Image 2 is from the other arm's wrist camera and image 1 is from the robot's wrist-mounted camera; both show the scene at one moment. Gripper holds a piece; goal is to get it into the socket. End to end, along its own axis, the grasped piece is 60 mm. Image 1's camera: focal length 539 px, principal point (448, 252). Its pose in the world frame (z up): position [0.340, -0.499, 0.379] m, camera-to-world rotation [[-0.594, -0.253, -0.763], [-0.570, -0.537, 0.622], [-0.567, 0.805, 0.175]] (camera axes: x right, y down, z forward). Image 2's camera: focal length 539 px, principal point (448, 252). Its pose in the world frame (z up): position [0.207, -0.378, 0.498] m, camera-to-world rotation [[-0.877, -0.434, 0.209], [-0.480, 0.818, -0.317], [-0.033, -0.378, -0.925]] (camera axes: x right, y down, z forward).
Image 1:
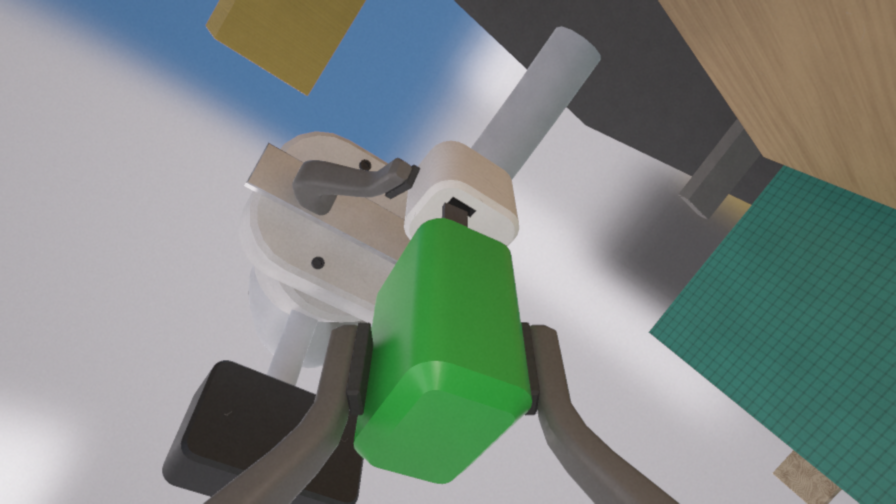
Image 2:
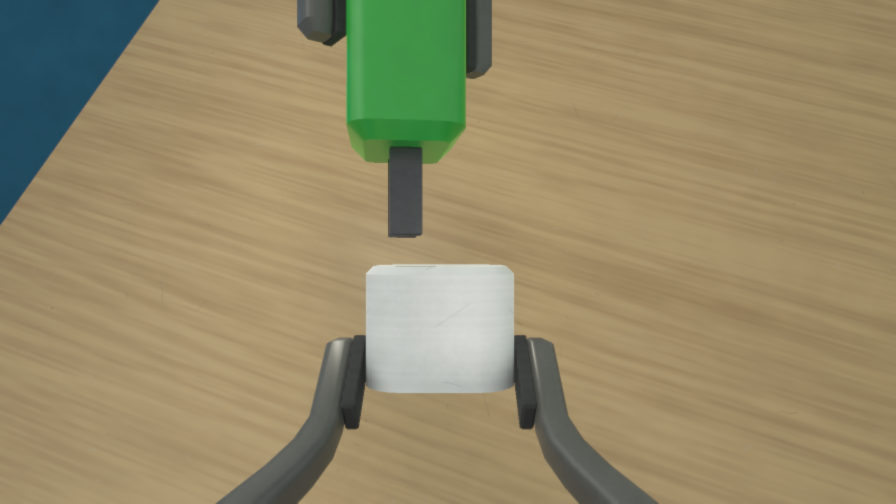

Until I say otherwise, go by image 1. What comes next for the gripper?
Turn the piece 7.6° clockwise, as seen from its back end. Shift the piece 1.2 mm right and 3.1 mm farther from the camera. Then slide it straight in.

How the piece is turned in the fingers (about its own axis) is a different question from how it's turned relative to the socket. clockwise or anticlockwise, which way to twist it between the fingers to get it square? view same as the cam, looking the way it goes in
anticlockwise

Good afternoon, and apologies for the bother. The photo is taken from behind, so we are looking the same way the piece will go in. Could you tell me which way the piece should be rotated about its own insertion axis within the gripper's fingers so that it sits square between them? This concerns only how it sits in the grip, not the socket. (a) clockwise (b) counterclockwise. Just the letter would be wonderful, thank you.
b

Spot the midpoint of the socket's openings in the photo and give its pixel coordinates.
(447, 223)

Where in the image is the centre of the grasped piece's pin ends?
(442, 226)

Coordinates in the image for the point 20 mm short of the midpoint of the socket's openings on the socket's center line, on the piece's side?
(446, 273)

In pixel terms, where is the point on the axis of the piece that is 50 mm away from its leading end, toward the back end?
(439, 392)

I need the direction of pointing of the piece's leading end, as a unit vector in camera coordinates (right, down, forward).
[0.00, -0.63, 0.78]

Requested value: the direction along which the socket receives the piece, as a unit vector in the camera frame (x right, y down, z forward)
[0.00, -0.63, 0.78]

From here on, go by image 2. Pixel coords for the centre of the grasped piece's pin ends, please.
(404, 236)

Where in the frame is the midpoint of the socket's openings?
(417, 265)

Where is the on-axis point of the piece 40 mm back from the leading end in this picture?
(404, 40)

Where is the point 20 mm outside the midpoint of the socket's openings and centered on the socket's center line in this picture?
(417, 165)

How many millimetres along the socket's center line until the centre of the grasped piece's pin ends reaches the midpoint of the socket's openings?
5.8 mm

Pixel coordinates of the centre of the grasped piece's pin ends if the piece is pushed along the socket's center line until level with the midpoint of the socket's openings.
(404, 265)

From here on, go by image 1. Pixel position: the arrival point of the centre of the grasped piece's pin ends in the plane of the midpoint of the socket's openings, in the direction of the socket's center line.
(443, 213)
